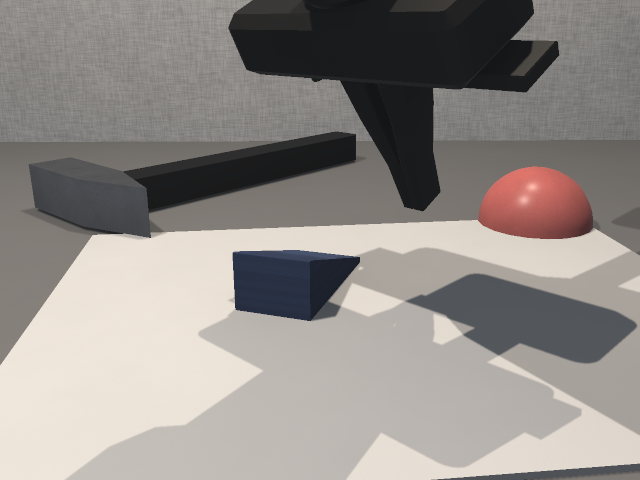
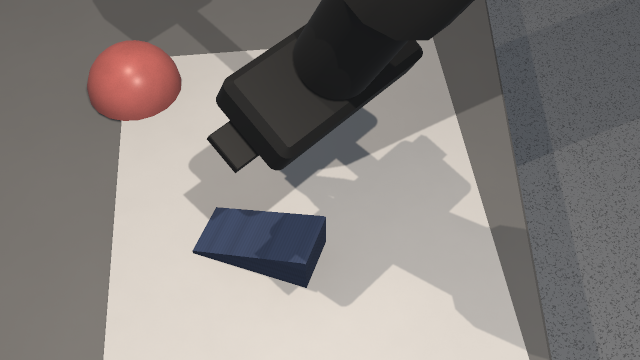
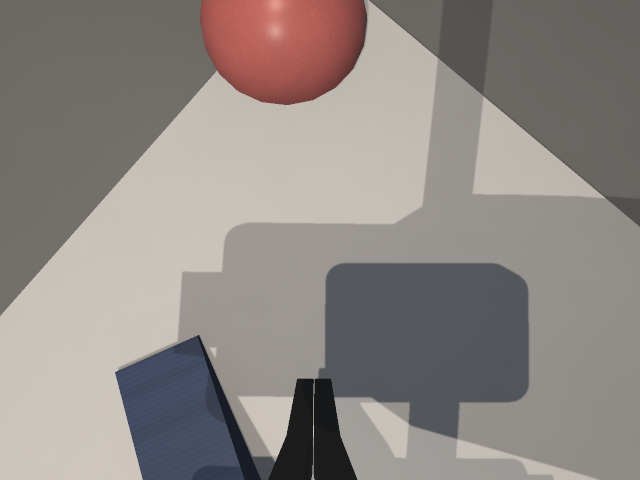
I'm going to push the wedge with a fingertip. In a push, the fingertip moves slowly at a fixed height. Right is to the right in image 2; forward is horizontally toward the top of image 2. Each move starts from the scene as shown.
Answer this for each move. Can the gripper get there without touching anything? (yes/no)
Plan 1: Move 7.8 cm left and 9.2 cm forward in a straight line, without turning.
yes
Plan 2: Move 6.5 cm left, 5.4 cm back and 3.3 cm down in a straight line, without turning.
yes
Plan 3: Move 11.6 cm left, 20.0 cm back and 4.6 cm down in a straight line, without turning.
no
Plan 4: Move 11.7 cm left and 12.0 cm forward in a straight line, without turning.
yes
